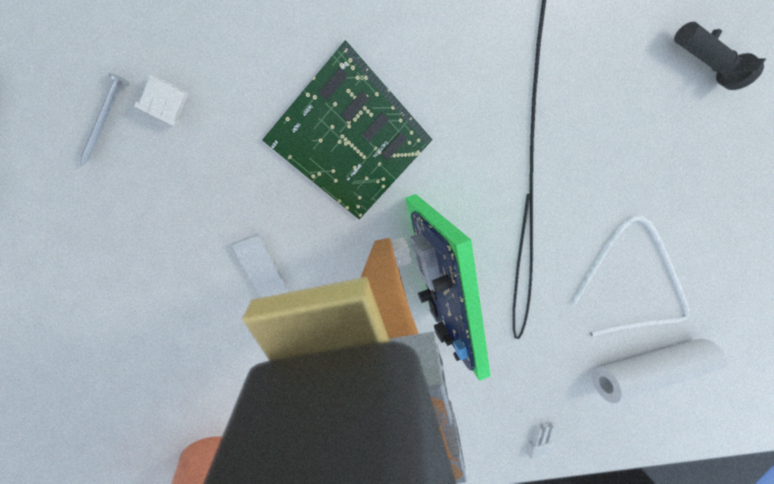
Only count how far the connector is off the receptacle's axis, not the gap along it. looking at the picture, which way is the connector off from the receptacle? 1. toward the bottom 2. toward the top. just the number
2
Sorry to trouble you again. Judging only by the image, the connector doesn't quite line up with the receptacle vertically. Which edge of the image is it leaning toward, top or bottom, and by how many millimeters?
Top, 8.7 mm
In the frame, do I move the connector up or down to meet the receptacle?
down
